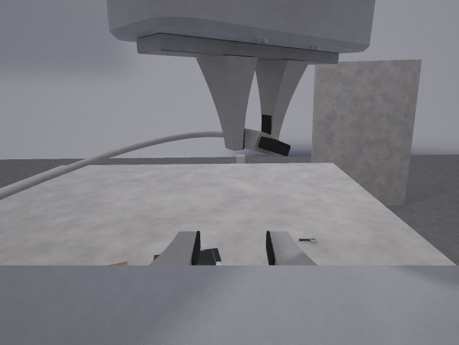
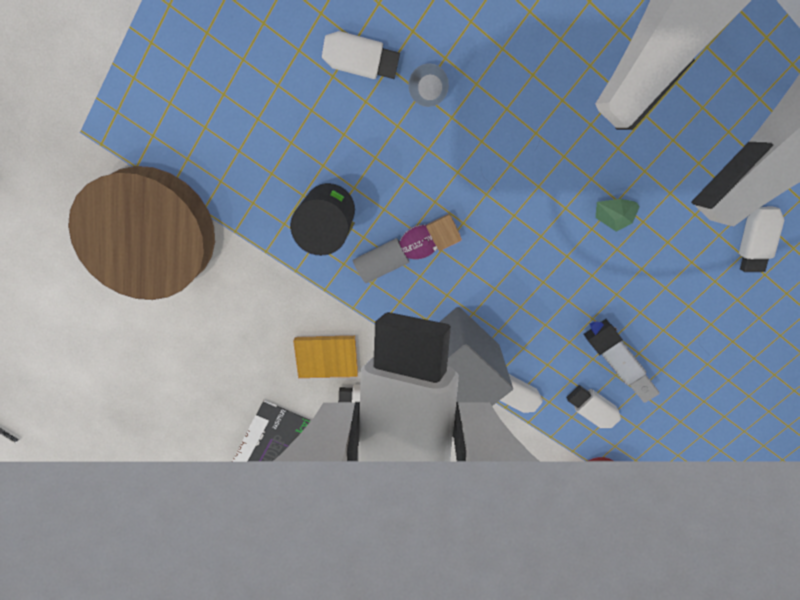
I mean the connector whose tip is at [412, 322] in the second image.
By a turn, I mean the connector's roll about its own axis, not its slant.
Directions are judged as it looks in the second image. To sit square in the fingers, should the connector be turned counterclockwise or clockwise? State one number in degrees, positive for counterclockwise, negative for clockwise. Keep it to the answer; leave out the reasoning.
21
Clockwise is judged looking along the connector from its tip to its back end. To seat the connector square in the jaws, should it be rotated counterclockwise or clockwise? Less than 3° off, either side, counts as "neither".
Counterclockwise
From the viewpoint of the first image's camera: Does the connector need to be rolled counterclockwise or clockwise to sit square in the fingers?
Counterclockwise
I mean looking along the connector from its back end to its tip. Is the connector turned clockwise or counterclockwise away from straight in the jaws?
Counterclockwise
